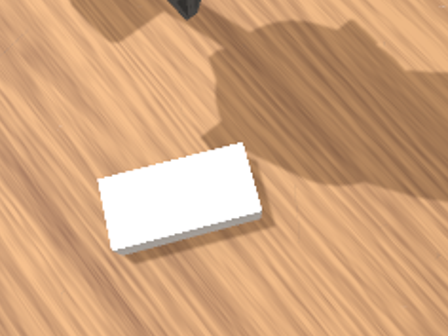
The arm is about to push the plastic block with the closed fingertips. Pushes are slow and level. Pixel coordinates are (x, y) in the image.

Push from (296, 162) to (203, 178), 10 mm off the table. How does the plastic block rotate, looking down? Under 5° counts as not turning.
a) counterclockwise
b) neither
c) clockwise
a
